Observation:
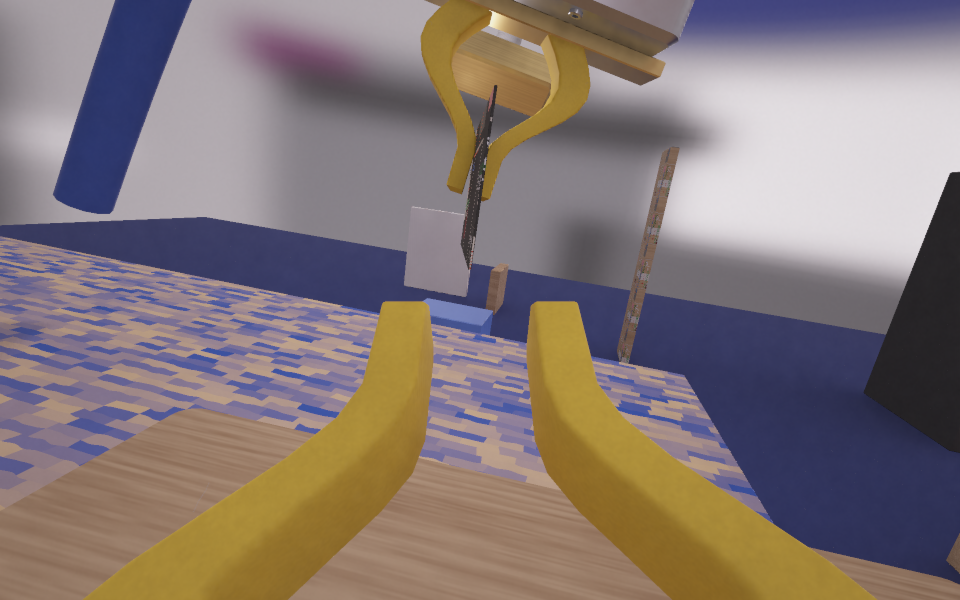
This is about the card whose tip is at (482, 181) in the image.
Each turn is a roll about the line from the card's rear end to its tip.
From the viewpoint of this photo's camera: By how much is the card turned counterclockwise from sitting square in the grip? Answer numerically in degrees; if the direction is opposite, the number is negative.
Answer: 9.5
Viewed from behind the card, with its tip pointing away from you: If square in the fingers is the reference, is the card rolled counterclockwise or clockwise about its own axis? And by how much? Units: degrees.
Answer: clockwise, 9.5°
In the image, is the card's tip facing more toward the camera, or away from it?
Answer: toward
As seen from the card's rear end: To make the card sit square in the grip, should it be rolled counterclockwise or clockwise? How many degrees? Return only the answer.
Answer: counterclockwise, 9.5°
